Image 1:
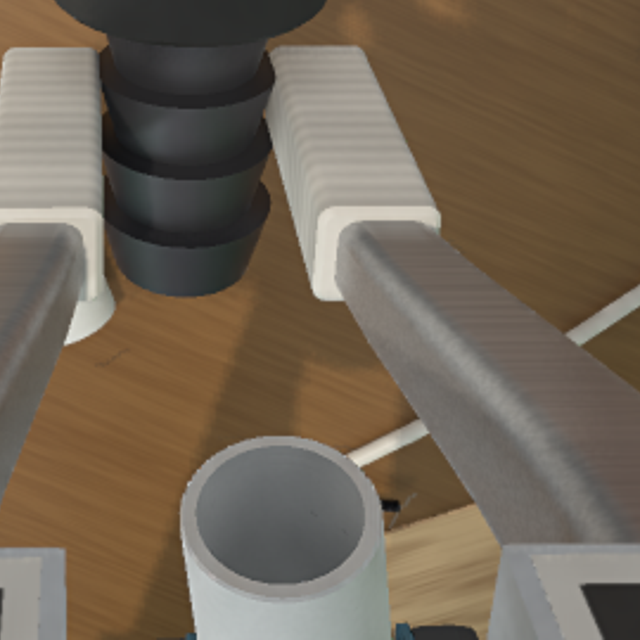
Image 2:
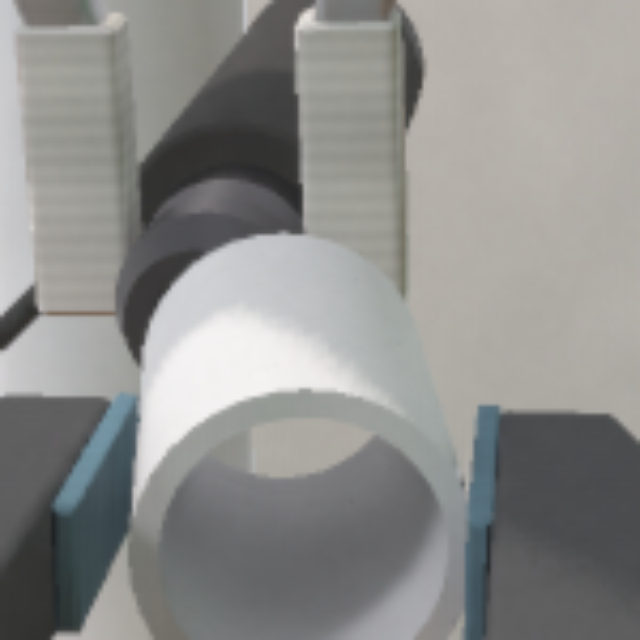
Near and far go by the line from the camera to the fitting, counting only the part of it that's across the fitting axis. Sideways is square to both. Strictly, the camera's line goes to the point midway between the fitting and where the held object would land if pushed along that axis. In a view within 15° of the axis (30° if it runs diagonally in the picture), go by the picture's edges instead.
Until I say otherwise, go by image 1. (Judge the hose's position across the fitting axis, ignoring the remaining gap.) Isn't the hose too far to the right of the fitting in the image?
Yes

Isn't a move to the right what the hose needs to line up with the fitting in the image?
No

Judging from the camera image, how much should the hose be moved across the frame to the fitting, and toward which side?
10.2 mm toward the left

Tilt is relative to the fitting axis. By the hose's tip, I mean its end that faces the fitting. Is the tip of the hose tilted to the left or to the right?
The tip is tilted to the left.

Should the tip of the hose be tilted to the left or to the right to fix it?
The tip should be tilted to the right.

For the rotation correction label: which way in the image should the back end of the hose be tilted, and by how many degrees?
Left, 7°

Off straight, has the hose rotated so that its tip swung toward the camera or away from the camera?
Toward the camera

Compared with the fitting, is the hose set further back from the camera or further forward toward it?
Further forward

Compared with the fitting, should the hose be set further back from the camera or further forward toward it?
Further back

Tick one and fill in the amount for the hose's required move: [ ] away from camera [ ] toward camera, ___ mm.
Away from camera, 2.4 mm
